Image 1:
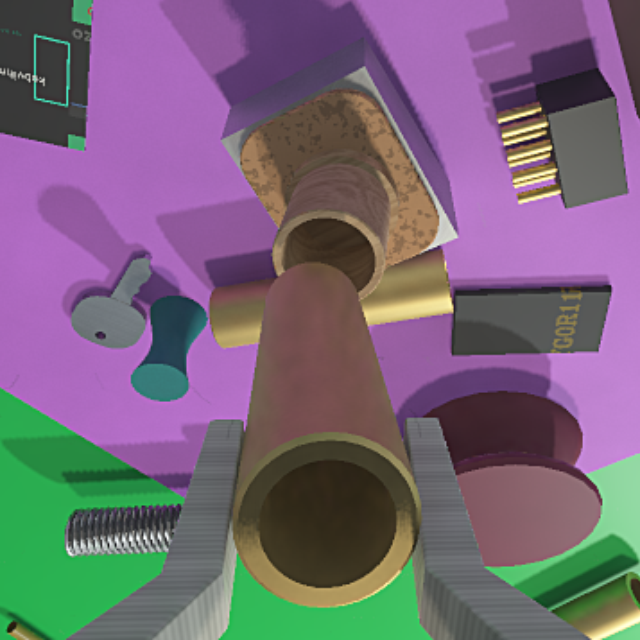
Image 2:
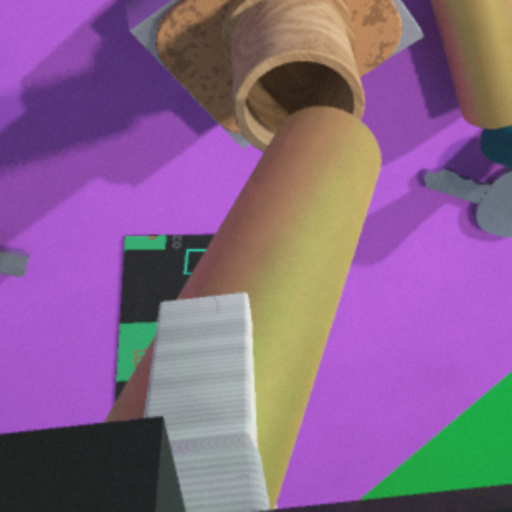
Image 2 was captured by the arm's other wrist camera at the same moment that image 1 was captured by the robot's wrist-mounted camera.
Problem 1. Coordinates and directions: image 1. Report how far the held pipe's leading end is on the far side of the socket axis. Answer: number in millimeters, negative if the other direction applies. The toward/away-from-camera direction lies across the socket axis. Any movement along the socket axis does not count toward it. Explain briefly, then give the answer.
Image 1: leading end at [312, 309], socket at [327, 260]
Image 2: leading end at [325, 156], socket at [299, 108]
Let g be the gap along the axis, d the offset away from image 1's camera, and s the offset to the right in image 1
s ≈ -0.6 mm
In image 1 it looks 11.2 mm out along the axis: 0.54 g + 0.84 d = 11.2
In image 2 it looks 3.4 mm across the axis (right is positive): 0.96 d + 0.27 s = 3.4
Solving: g = 15.0 mm, d = 3.7 mm
=> 3.7

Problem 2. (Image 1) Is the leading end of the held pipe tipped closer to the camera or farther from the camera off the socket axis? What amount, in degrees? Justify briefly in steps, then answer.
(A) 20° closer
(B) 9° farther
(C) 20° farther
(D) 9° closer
Leading end at [312, 309]
50 mm back along its center line: [319, 408]
If it were straight, that would be at [264, 496]
The difference has a component of 81.2 px closer to the camera
At about 4.73 px/mm, that's 81.2 / 4.73 = 17.2 mm
Its back end leans asin(17.2 / 50) = 20° that way, so its leading end points farther from the camera
=> C

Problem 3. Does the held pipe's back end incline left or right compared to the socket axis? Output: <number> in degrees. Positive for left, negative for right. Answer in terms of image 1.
-6
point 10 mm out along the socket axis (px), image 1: [322, 283]
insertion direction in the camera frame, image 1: [0.10, -0.45, 0.89]
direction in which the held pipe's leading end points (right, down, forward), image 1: [-0.08, -0.14, 0.99]
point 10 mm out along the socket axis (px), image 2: [304, 137]
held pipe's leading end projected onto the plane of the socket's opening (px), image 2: [317, 111]
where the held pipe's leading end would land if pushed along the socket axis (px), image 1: [322, 272]
